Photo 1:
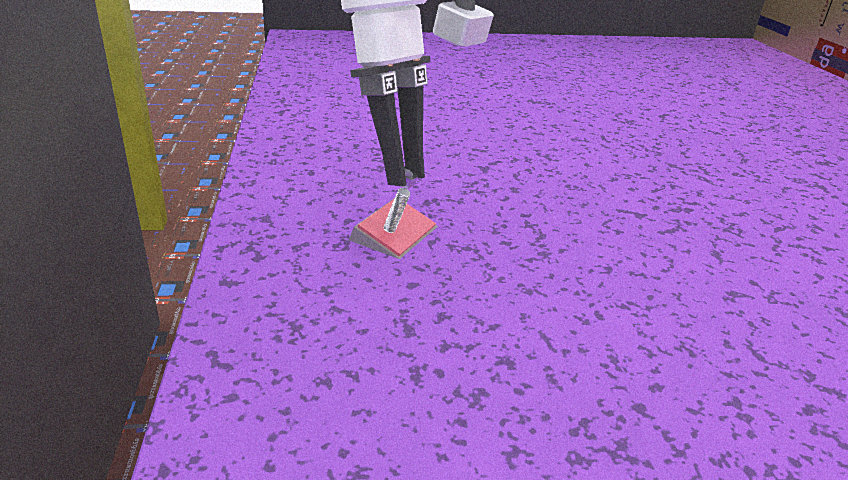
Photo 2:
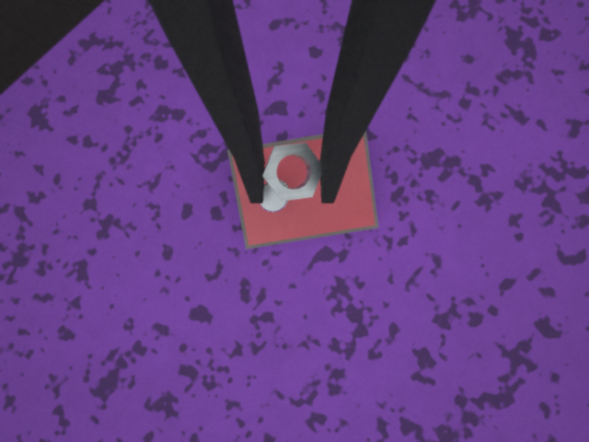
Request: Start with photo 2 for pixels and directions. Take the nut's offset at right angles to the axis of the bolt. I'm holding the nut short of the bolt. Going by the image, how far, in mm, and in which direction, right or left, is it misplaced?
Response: 7.1 mm, right
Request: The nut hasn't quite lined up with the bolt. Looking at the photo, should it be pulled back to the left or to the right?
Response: It should be pulled back to the left.
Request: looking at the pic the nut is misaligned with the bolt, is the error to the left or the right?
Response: to the right
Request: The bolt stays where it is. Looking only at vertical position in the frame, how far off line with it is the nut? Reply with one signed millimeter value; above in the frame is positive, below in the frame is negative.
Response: +9.8 mm
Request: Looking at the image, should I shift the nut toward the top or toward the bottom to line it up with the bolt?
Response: Shift it toward the bottom of the image.
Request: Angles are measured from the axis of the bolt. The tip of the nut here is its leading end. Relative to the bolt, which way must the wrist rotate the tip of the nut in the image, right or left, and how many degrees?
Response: Right, 6 degrees
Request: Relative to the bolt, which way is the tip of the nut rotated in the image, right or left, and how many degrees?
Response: Left, 6 degrees
